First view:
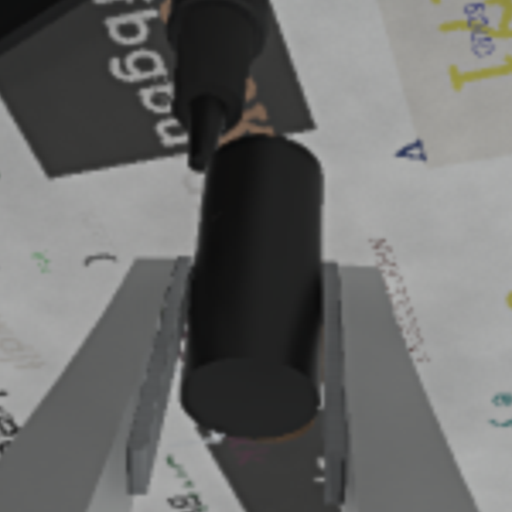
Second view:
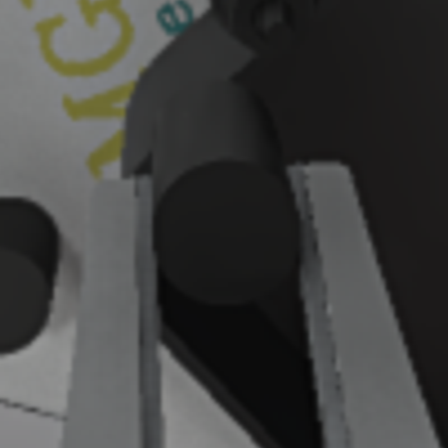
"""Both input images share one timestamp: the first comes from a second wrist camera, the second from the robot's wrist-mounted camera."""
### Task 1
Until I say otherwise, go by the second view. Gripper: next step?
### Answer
Move the gripped marker cap 8.3 mm right and 9.8 mm up in the image. Then push it straight on.
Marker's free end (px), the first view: (200, 164)
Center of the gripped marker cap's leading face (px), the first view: (264, 175)
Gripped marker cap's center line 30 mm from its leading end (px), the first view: (250, 382)
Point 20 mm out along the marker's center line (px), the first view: (186, 280)
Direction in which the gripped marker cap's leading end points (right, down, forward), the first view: [0.05, -0.68, 0.73]
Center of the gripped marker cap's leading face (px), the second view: (214, 139)
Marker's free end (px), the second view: (279, 35)
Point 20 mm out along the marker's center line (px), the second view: (293, 74)
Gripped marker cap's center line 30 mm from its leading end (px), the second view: (225, 225)
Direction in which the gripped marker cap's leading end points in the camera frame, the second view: [-0.04, -0.13, 0.99]
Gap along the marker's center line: 10.7 mm
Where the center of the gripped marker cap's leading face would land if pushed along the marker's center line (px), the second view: (211, 114)
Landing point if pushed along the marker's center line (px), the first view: (268, 115)
